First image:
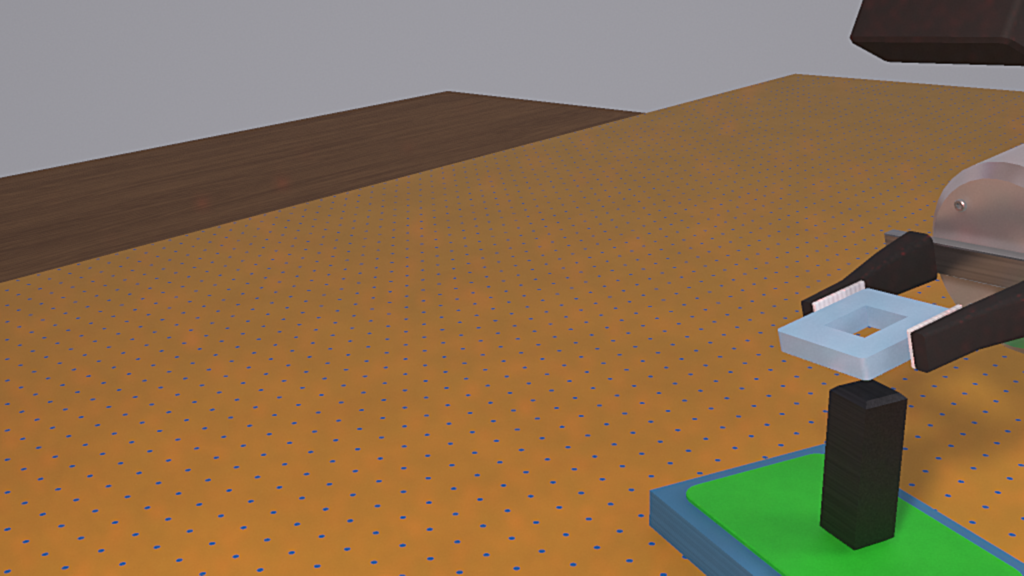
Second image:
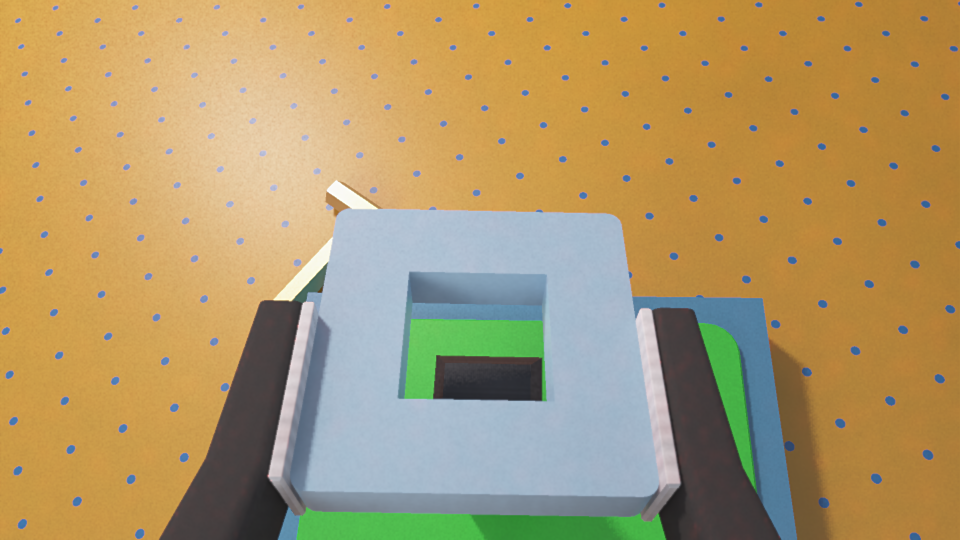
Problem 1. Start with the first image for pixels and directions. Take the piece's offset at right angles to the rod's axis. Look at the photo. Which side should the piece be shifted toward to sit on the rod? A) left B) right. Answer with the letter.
B

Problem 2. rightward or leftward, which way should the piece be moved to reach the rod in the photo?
rightward

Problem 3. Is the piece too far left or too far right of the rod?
left

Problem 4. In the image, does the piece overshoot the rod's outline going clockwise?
No.

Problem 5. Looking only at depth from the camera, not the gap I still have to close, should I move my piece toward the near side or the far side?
Toward the far side.

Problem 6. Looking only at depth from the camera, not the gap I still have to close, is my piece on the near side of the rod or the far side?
It's on the near side.

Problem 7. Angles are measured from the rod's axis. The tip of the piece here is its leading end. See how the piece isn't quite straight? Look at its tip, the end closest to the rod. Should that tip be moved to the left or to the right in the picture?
Left

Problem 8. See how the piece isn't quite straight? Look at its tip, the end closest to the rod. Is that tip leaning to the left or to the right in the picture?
Right

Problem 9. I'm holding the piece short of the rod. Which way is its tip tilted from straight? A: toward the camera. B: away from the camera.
B

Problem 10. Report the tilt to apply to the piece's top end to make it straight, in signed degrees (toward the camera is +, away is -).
-4°

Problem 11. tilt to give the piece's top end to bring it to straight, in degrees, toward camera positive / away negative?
-4°
